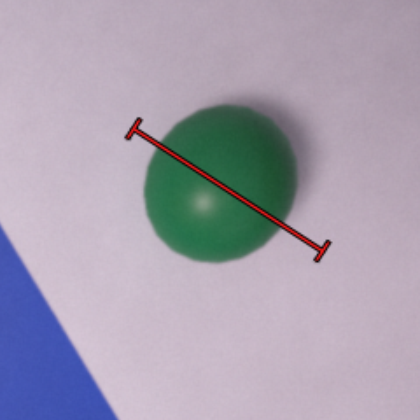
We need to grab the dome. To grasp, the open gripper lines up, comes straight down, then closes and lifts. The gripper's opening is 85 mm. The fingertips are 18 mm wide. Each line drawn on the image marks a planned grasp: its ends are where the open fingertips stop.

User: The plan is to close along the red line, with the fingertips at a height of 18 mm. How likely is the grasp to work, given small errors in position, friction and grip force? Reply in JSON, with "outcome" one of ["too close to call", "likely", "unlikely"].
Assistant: {"outcome": "unlikely"}
